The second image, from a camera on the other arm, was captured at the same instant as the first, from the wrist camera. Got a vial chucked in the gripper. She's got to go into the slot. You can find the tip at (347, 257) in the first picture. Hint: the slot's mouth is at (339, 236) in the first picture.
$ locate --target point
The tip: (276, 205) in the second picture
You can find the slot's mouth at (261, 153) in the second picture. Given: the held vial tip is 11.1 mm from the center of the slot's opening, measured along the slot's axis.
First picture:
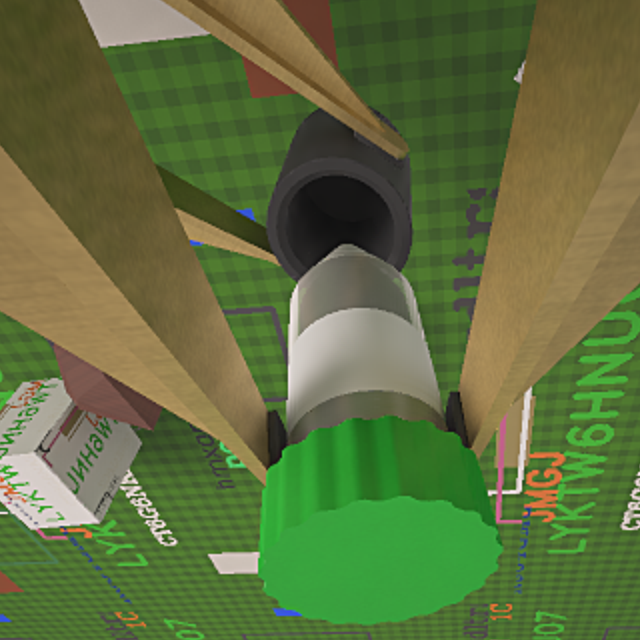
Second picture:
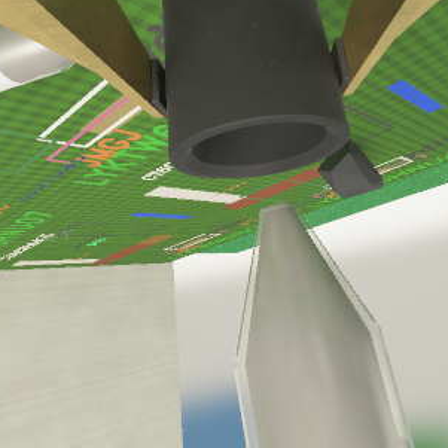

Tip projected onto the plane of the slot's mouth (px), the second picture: (269, 155)

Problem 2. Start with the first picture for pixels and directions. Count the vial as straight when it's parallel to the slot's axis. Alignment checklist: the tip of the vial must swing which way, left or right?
right

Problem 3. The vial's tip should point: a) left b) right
b

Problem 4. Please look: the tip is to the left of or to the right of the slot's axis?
Right
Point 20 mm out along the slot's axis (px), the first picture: (333, 275)
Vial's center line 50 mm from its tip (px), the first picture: (362, 385)
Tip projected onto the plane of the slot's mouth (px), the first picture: (350, 236)
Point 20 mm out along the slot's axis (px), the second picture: (276, 250)

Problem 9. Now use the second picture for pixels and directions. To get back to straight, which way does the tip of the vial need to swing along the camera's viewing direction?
Away from the camera

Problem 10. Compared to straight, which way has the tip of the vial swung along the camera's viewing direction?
Toward the camera
